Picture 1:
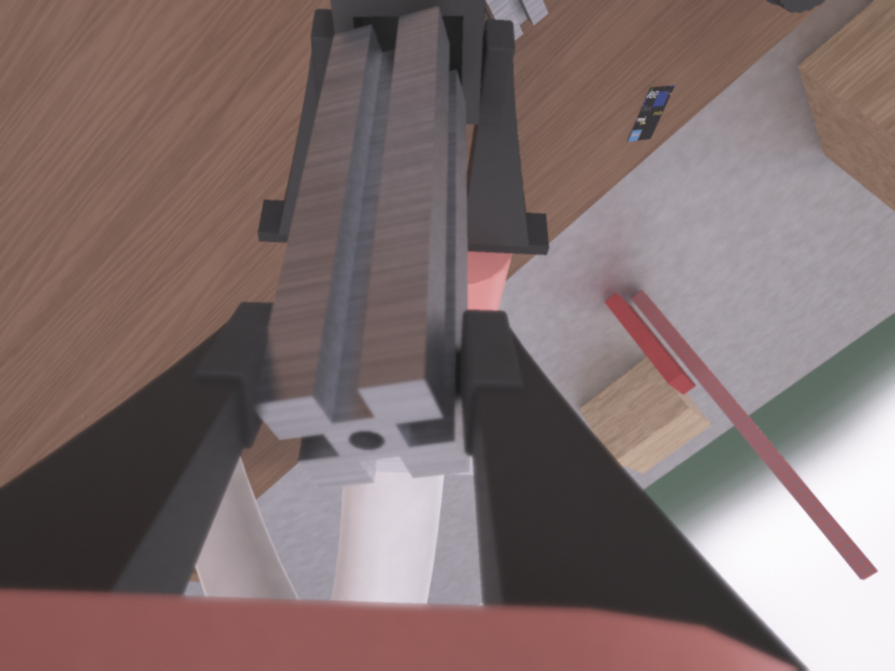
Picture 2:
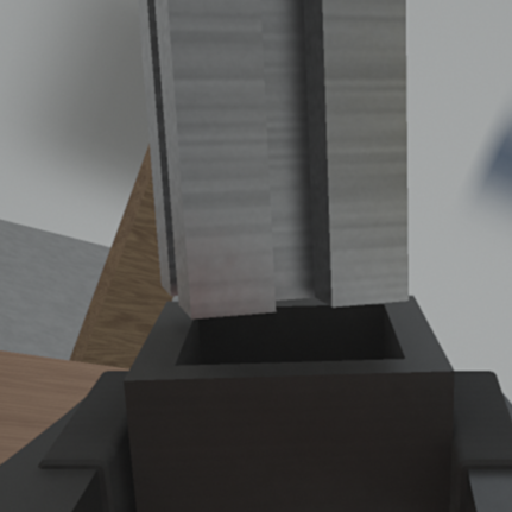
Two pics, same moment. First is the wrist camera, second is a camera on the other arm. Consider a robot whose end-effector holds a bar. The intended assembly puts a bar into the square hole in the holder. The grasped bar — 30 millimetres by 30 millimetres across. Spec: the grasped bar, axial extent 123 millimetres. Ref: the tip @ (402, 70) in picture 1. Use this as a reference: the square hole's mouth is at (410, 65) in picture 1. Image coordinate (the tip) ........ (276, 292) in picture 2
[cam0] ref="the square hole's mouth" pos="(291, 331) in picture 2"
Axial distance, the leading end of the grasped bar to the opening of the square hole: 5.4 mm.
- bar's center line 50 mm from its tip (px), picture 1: (391, 179)
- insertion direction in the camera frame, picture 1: [0.02, -0.81, 0.59]
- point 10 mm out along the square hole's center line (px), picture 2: (289, 264)
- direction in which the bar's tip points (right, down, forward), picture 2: [0.02, 0.96, 0.27]
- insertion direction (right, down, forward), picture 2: [0.01, 0.94, 0.34]
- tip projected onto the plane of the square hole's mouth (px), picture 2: (278, 327)
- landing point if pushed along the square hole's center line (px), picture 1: (403, 59)
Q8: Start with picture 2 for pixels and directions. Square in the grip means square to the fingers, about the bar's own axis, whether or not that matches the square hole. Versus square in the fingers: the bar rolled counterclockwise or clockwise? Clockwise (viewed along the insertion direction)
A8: counterclockwise
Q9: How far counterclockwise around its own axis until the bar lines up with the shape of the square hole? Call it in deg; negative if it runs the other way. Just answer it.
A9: -15
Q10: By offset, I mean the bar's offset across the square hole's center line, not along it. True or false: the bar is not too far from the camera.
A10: False
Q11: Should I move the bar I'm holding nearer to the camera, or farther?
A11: I should move it nearer.
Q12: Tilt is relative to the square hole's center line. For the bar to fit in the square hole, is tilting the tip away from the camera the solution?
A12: Yes
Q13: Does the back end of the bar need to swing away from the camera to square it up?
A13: No
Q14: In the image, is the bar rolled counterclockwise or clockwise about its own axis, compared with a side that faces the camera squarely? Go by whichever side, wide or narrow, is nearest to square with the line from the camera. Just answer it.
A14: counterclockwise
